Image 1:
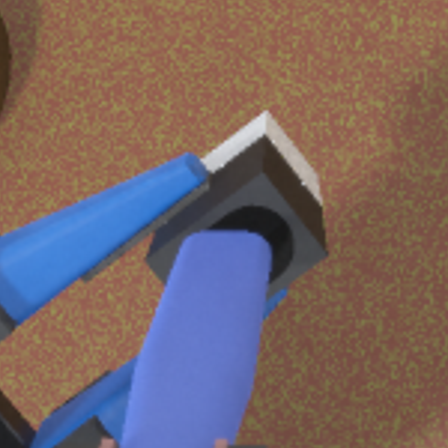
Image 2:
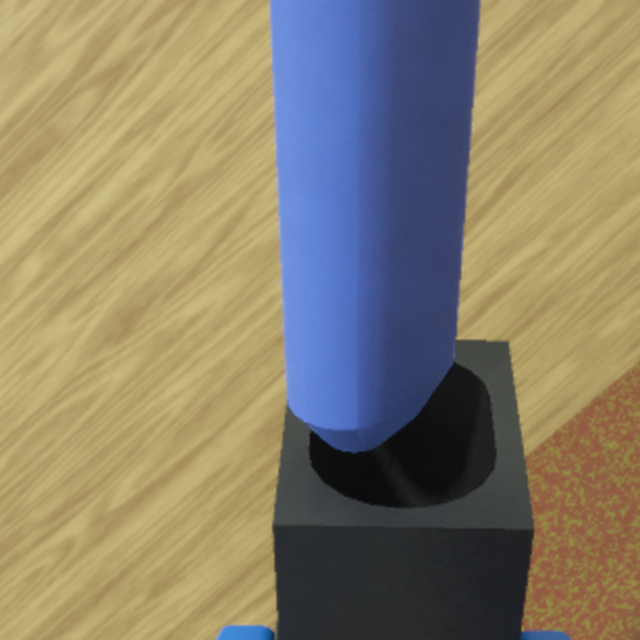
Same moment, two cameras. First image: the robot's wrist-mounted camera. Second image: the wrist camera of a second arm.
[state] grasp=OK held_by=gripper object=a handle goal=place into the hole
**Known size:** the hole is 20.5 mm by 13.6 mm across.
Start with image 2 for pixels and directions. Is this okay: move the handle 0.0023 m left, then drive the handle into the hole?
No. That move goes the wrong way. Tilt the handle's back end 3° farther from the camera, pivoting on its leading end. Twist it 37° counterclockwise, as seen from its back end. Shift the handle 0.0023 m right. Then slide it straight in.
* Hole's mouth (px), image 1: (236, 258)
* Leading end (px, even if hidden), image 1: (227, 248)
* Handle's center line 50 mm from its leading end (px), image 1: (198, 360)
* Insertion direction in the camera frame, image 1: [0.00, -0.21, 0.98]
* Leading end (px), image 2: (372, 419)
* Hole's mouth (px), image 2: (402, 423)
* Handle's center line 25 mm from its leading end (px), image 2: (377, 83)
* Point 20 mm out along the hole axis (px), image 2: (411, 162)
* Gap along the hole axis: 0.0003 m
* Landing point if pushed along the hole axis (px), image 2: (371, 422)
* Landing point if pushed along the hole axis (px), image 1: (227, 247)
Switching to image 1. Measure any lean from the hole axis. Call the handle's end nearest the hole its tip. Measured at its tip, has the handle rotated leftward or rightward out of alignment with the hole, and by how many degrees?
Rightward, 2°
